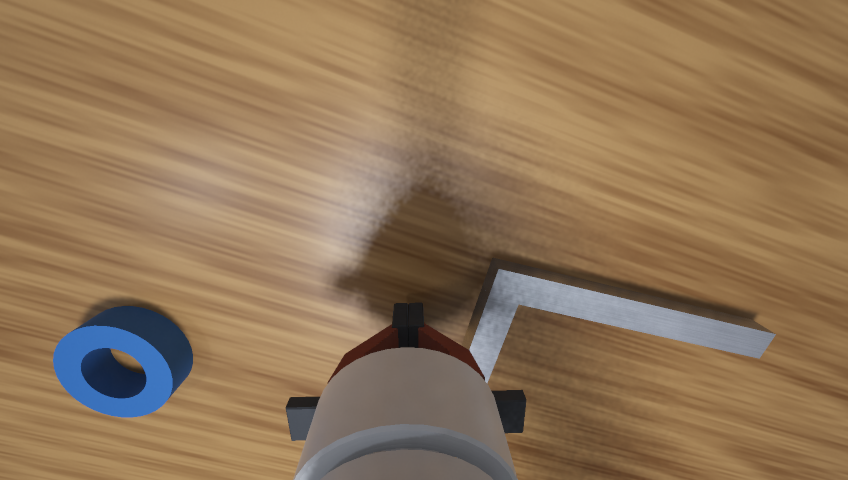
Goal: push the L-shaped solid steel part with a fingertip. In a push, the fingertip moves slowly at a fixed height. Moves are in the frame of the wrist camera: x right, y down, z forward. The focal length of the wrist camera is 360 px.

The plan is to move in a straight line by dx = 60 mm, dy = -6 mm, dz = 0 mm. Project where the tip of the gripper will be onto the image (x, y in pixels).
[520, 312]

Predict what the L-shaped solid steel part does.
It slides along with almost no turn.

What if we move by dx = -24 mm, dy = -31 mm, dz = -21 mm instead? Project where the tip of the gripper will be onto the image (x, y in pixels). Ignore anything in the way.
[356, 270]

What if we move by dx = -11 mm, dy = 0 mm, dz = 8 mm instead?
[390, 320]

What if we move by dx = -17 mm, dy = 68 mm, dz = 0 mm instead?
[378, 450]

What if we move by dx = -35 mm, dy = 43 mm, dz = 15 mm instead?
[350, 392]

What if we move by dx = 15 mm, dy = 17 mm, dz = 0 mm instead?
[437, 356]
